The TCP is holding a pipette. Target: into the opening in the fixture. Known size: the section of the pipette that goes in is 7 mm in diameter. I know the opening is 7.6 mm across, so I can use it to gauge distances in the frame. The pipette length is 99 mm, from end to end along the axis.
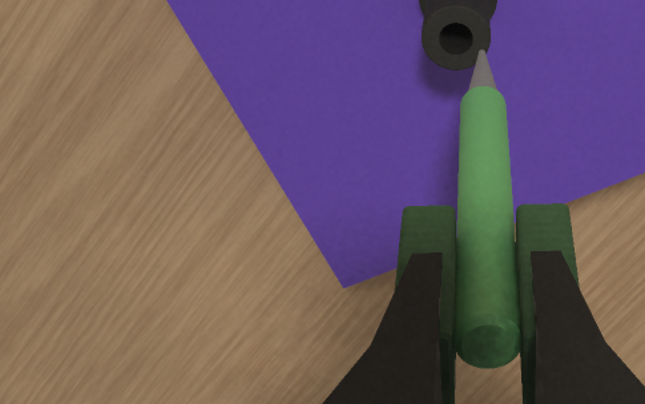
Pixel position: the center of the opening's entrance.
(455, 38)
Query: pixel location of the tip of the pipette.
(482, 52)
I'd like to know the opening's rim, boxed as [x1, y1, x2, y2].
[438, 22, 473, 54]
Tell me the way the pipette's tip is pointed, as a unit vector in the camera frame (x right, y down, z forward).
[-0.02, -0.42, 0.91]
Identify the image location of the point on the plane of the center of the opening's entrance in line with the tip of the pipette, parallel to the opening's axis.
(481, 41)
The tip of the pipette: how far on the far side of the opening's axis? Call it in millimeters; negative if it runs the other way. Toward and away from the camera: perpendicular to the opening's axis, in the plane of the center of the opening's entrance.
0.4
